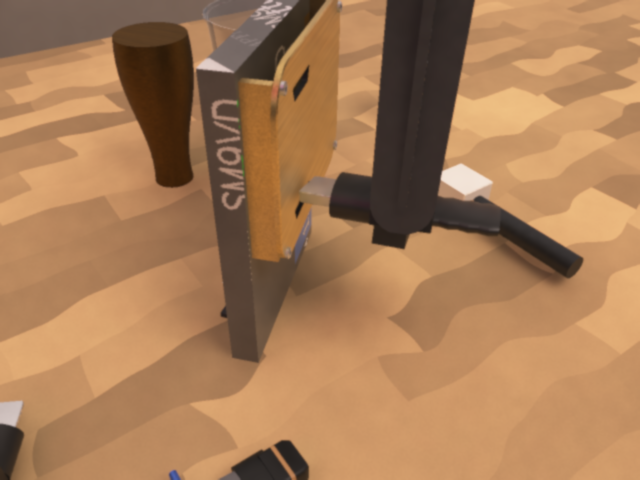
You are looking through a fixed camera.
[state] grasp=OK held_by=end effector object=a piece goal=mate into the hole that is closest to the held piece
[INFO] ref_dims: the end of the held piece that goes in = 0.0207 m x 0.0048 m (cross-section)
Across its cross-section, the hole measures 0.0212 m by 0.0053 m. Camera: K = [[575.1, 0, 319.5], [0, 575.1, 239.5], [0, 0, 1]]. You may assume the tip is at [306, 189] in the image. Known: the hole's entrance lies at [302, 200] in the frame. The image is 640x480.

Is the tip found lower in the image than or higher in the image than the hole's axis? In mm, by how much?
4.4 mm higher
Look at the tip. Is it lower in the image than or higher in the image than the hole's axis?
higher
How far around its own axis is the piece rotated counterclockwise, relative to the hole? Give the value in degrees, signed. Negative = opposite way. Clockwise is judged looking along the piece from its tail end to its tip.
-16
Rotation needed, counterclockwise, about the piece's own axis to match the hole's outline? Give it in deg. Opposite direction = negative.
16
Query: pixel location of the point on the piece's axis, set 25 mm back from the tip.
[373, 200]
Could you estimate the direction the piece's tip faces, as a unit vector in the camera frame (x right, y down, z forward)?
[-0.96, -0.18, 0.22]
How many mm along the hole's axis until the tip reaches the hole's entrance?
1.7 mm
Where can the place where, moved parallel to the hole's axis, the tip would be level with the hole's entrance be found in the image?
[302, 188]
